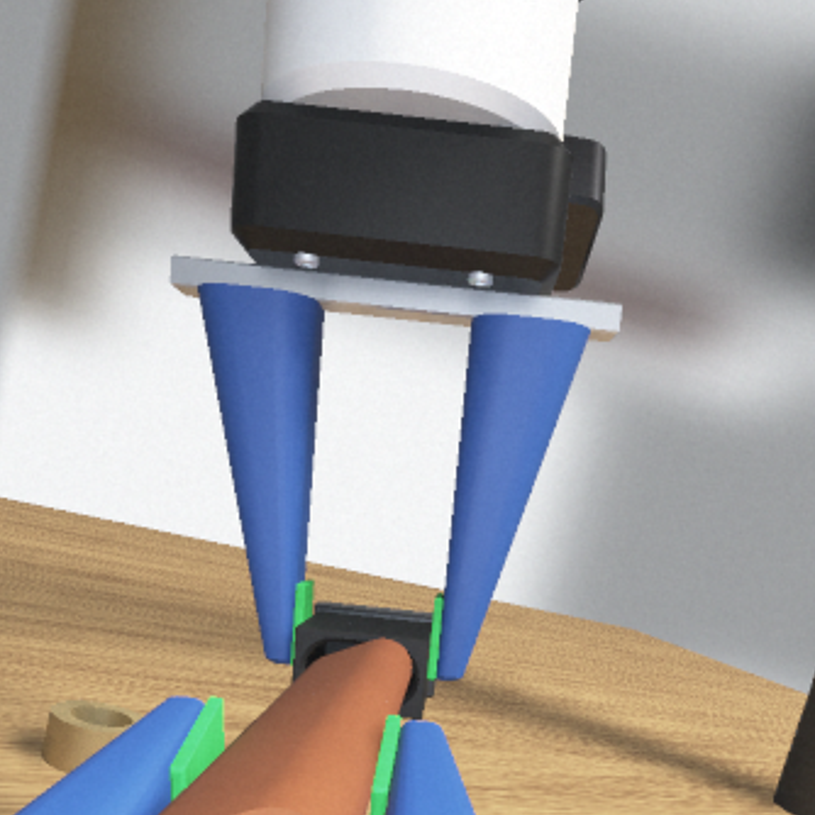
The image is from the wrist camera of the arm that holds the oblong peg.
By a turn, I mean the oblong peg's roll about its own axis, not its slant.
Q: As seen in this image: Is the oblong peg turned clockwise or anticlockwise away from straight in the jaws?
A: Anticlockwise
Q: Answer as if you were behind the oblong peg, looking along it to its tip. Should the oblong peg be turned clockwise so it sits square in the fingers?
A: Yes
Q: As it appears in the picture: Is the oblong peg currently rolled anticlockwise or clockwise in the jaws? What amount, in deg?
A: Anticlockwise, 25°
